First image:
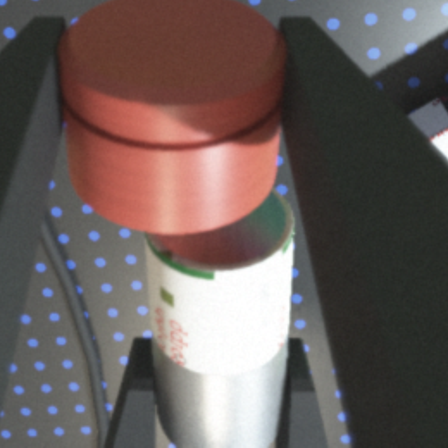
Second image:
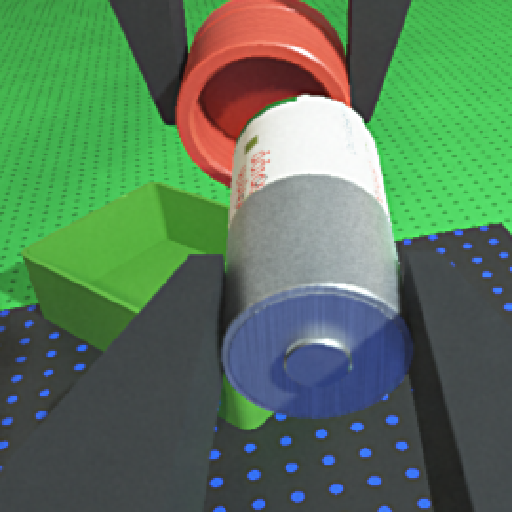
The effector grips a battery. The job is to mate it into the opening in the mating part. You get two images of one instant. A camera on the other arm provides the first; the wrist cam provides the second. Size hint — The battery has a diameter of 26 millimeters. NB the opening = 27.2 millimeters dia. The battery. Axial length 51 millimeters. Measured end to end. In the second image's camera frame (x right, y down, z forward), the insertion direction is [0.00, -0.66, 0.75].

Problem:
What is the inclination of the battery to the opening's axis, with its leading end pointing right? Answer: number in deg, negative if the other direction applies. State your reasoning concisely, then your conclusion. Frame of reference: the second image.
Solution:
Leading end at [304, 159]
50 mm back along its center line: [317, 358]
If it were straight, that would be at [304, 364]
The difference has a component of 12.4 px right
At about 7.45 px/mm, that's 12.4 / 7.45 = 1.7 mm
Its tail end leans asin(1.7 / 50) = 2° that way, so its leading end points left
Final answer: -2
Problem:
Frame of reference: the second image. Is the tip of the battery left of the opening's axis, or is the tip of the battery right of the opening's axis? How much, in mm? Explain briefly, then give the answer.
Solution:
Leading end at [304, 159], opening at [263, 124]
Gap along the axis ≈ 11.9 mm
Pushed straight in, it lands at [304, 125]
Its miss has a component of 41.2 px right
Scale that way ≈ 5.16 px/mm
Offset = 41.2 / 5.16 = 8.0 mm
Final answer: 8.0 mm right
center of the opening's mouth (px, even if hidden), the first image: [172, 161]
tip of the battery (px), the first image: [218, 214]
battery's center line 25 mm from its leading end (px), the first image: [218, 317]
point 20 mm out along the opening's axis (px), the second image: [259, 183]
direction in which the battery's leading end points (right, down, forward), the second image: [-0.03, -0.64, 0.76]
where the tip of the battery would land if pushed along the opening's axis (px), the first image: [220, 160]
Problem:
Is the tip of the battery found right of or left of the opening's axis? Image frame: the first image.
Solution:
right
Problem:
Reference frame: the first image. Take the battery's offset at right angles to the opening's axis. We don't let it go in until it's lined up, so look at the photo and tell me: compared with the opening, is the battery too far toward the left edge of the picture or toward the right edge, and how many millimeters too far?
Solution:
Toward the right edge, 8.0 mm
